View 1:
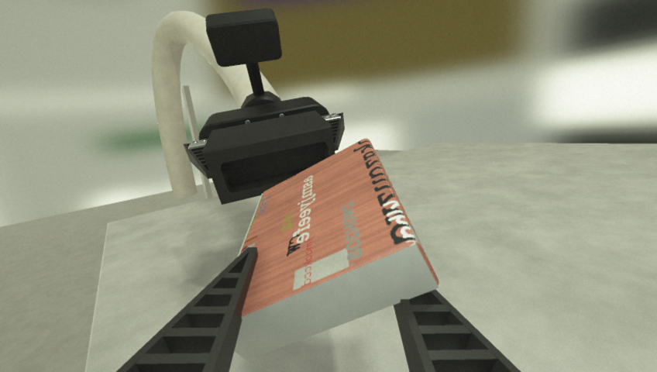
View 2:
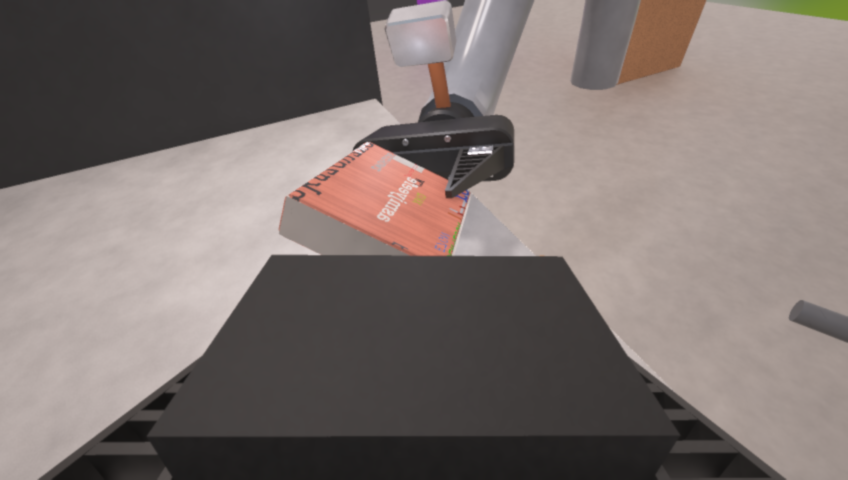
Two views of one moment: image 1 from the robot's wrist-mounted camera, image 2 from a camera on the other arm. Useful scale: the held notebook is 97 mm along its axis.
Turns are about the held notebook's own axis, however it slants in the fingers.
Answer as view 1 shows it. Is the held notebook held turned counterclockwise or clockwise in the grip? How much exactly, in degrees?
Counterclockwise, 30 degrees
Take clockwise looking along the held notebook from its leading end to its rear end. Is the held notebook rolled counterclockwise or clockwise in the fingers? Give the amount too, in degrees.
Clockwise, 30 degrees
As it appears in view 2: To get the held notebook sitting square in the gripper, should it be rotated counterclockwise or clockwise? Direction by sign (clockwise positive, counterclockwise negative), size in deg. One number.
-30
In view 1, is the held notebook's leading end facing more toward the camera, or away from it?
Away
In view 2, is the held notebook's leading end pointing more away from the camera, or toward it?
Toward
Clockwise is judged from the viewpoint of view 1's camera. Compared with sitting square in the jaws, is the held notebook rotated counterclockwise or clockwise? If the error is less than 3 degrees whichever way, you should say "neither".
Counterclockwise
